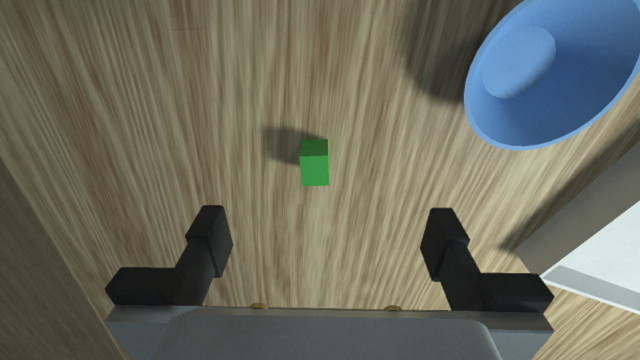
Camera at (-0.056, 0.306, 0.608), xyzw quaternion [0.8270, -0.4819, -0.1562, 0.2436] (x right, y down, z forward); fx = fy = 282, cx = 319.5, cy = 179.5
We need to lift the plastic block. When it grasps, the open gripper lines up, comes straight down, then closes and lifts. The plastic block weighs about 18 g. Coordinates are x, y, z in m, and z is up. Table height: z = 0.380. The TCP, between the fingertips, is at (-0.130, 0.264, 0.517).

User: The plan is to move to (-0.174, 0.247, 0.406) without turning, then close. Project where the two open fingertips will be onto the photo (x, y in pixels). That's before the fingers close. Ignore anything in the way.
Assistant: (269, 177) and (368, 177)

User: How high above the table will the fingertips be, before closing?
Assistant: 0.026 m

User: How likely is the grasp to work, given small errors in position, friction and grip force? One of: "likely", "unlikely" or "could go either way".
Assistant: likely

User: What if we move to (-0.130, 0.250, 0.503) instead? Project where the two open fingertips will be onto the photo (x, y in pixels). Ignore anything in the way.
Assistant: (263, 216) and (437, 218)

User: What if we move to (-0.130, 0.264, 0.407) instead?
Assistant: (271, 126) and (382, 127)

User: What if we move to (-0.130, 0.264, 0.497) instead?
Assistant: (241, 198) and (412, 200)

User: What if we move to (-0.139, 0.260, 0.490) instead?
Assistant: (246, 204) and (405, 206)
